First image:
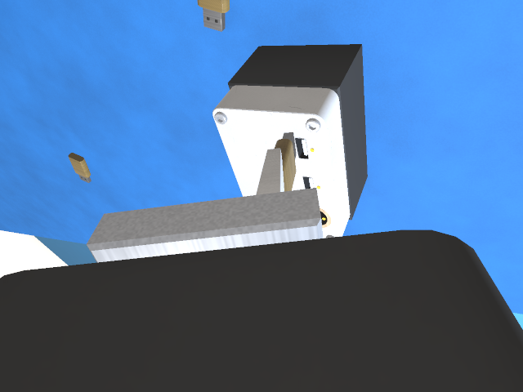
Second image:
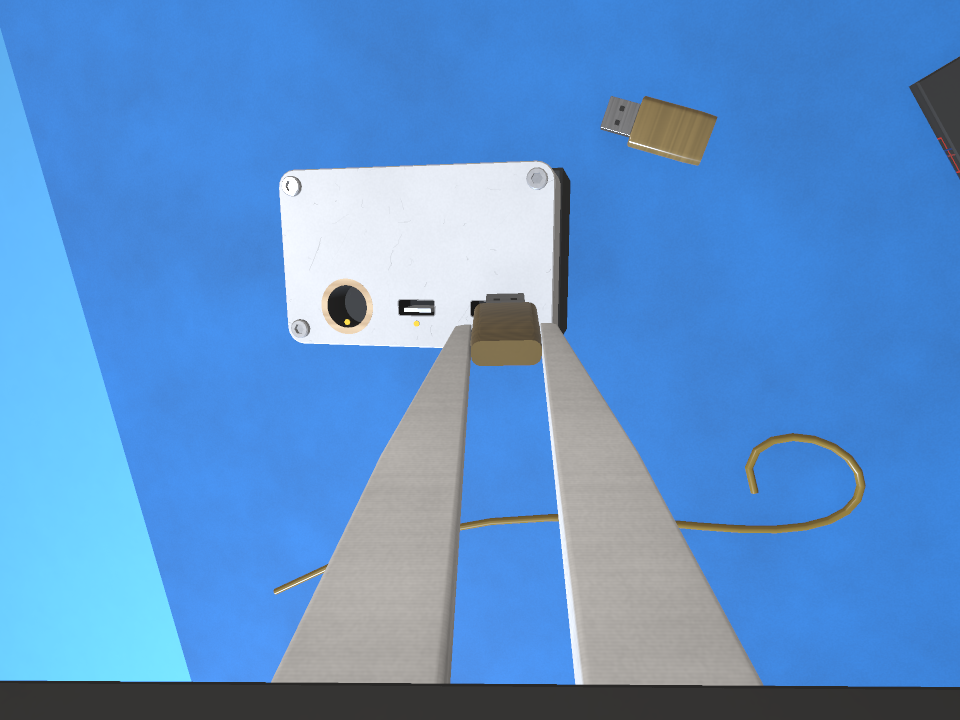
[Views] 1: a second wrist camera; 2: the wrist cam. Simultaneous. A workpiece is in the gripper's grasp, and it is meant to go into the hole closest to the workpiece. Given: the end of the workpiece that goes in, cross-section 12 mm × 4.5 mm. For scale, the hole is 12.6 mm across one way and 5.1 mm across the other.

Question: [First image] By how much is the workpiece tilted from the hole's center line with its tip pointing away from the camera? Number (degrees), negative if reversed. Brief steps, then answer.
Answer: Tip at (290, 143)
20 mm back along its center line: (283, 166)
If it were straight, that would be at (273, 172)
The difference has a component of 8.3 px closer to the camera
At about 1.48 px/mm, that's 8.3 / 1.48 = 5.6 mm
Its rear end leans asin(5.6 / 20) = 16° that way, so its tip points farther from the camera
Final answer: 16
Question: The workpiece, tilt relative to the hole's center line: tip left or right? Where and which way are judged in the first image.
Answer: left
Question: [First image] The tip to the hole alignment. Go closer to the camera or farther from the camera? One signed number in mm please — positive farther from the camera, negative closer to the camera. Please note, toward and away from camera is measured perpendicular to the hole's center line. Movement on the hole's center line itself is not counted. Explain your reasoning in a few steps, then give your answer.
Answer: The first image: tip at (290, 143), hole at (301, 148)
The second image: tip at (505, 300), hole at (489, 309)
Let g be the gap along the axis, d the offset away from the first image's camera, and s the offset to the right in the first image
s ≈ -6.0 mm
In the first image it looks 0.5 mm out along the axis: 0.72 g + 0.7 d + 0.02 s = 0.5
In the second image it looks -0.4 mm across the axis (down is positive): -0.85 d + 0.53 s = -0.4
Solving: g = 4.0 mm, d = -3.3 mm
Final answer: 3.3
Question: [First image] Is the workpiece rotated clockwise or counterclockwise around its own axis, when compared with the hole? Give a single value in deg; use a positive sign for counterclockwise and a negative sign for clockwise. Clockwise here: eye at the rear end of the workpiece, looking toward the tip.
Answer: 0
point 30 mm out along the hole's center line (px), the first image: (278, 192)
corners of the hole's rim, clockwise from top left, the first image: (294, 137), (304, 138), (308, 159), (298, 157)
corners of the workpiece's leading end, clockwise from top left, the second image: (486, 293), (524, 292), (524, 306), (486, 307)
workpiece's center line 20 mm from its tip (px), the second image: (505, 323)
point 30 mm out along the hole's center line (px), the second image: (468, 319)
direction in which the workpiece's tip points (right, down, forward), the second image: [0.03, -0.43, 0.90]
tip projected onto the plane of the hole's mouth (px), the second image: (507, 298)
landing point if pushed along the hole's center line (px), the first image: (293, 138)
